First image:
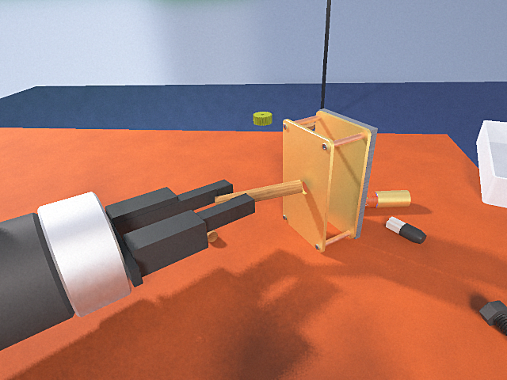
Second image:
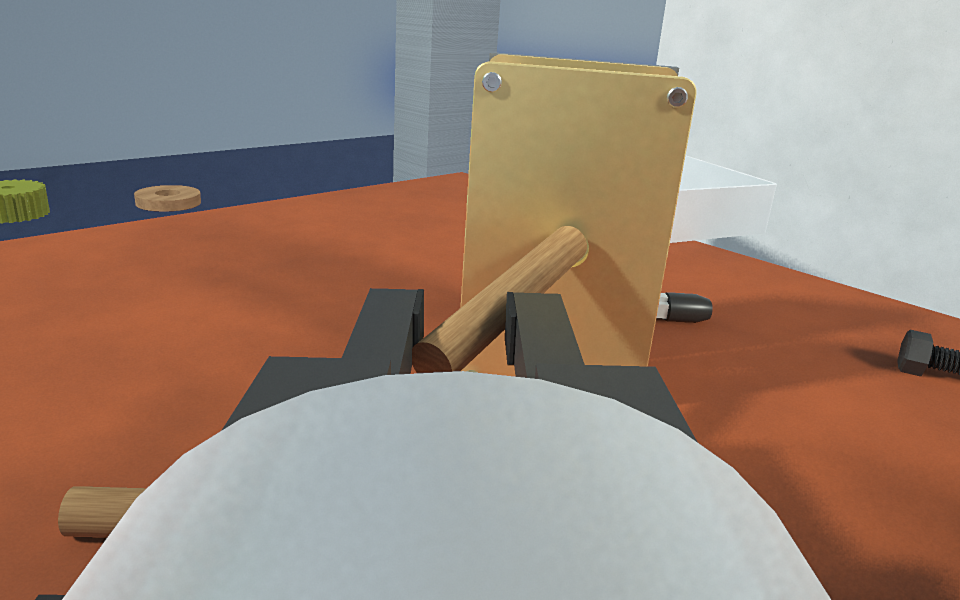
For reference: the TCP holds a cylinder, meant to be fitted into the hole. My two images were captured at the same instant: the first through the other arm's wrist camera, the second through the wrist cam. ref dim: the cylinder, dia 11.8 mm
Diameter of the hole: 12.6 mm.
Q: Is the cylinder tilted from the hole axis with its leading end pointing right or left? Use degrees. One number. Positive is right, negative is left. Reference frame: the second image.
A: +25

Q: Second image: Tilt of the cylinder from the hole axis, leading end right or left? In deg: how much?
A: 25 deg right

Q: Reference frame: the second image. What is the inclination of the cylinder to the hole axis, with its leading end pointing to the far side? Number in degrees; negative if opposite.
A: -6

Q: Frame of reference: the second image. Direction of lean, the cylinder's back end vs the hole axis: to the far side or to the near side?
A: Far side

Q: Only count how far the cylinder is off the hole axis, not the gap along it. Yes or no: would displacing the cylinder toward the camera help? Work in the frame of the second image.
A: No

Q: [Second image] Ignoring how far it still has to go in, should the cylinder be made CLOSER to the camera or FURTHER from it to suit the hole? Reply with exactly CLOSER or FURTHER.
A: FURTHER
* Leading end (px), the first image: (300, 185)
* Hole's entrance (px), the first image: (303, 187)
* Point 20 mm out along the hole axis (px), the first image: (284, 194)
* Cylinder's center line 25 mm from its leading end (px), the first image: (273, 191)
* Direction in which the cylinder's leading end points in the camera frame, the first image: [0.98, -0.20, -0.02]
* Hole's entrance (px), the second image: (569, 248)
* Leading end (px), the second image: (569, 243)
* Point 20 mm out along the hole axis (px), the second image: (569, 270)
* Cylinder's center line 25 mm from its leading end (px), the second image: (533, 275)
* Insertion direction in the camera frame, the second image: [0.12, -0.38, 0.92]
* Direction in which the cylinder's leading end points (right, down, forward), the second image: [0.51, -0.42, 0.75]
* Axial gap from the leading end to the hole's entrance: 2.7 mm
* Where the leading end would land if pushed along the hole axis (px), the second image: (569, 240)
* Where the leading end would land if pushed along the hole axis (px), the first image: (303, 185)
